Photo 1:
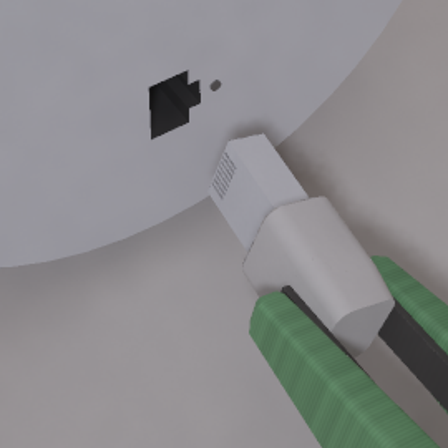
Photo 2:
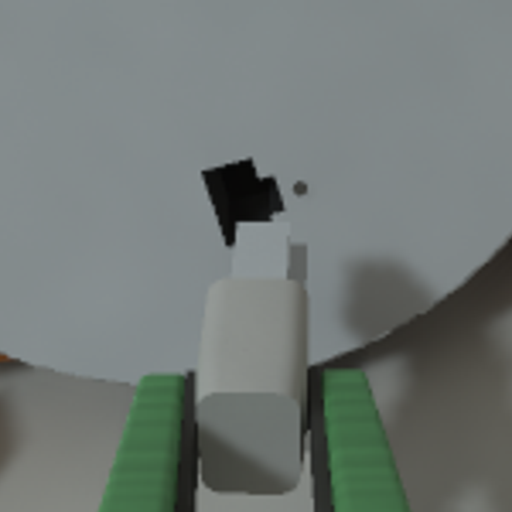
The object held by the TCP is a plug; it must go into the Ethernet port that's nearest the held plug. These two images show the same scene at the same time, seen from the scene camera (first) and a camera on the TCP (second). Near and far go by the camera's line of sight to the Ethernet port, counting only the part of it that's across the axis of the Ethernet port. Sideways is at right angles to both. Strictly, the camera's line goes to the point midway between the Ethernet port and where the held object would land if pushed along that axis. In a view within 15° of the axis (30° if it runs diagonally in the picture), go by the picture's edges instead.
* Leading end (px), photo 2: [264, 259]
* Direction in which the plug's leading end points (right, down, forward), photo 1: [-0.50, -0.71, 0.50]
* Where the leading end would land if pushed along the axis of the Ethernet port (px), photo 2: [264, 209]
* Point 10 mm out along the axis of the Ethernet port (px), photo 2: [238, 237]
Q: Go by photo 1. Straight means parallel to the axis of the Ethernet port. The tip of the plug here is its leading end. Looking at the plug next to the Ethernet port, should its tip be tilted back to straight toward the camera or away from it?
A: Its tip should be tilted back away from the camera.
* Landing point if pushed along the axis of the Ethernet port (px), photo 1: [185, 105]
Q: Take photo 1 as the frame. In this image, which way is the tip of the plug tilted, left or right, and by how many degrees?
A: Right, 6 degrees
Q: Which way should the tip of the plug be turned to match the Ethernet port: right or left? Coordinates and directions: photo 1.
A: Left
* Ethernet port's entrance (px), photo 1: [169, 105]
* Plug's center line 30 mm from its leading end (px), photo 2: [251, 414]
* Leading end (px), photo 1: [234, 161]
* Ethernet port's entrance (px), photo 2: [239, 203]
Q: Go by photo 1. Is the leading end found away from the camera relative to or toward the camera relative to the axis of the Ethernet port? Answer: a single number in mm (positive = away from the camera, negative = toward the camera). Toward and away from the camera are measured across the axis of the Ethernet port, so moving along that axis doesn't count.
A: +2.9
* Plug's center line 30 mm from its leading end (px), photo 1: [335, 309]
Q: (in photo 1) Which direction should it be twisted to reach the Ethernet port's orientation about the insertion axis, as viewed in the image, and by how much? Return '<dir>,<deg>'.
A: counterclockwise,15
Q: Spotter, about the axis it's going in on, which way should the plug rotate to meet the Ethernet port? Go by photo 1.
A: Counterclockwise
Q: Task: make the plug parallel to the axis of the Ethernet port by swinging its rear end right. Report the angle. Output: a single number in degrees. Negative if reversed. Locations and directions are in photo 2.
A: +3
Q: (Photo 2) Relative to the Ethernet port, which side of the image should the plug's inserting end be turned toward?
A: Left
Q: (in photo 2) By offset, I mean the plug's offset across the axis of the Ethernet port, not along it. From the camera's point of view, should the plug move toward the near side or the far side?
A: Toward the near side.
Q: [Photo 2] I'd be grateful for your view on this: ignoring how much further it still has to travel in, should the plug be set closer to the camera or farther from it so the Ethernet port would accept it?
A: closer
